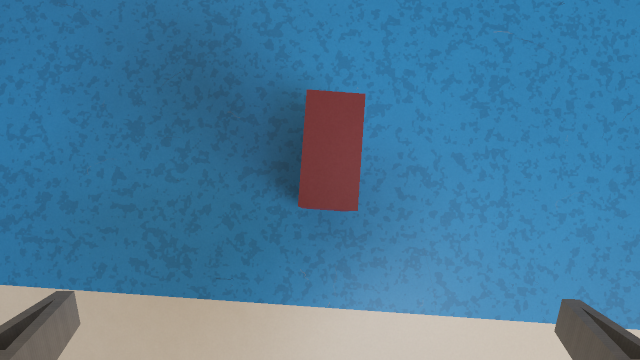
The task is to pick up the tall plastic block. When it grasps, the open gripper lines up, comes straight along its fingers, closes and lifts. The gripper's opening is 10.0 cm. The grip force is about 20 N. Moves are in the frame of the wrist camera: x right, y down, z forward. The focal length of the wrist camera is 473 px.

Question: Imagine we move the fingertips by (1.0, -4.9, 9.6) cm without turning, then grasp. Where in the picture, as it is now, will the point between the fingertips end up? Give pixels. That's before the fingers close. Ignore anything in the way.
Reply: (344, 128)

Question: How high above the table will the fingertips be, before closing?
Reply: 4.1 cm

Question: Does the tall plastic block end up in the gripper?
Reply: Yes.

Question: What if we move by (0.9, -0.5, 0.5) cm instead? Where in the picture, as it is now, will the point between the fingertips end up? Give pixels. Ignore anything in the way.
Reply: (360, 280)

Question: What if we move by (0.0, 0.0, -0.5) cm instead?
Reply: (317, 318)

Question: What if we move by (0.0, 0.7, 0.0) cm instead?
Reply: (319, 344)

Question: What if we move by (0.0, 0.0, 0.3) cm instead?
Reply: (319, 308)
